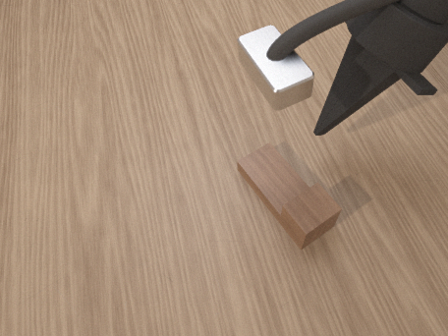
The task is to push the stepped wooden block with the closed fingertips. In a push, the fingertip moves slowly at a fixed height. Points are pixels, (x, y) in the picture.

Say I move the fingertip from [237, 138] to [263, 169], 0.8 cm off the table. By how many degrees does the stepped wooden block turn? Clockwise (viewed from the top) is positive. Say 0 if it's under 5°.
0
